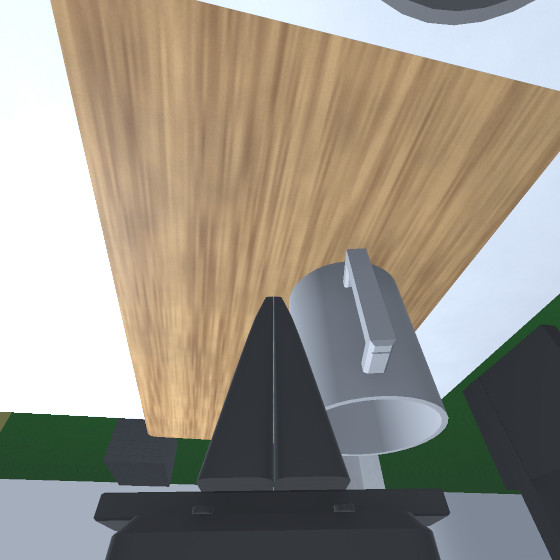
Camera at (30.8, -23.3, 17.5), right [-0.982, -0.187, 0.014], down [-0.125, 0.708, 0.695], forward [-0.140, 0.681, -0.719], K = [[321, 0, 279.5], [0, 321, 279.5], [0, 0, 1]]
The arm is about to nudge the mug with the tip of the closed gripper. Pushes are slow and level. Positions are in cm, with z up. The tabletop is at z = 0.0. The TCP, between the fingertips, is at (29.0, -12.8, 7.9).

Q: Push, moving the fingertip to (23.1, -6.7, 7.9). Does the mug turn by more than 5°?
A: No.
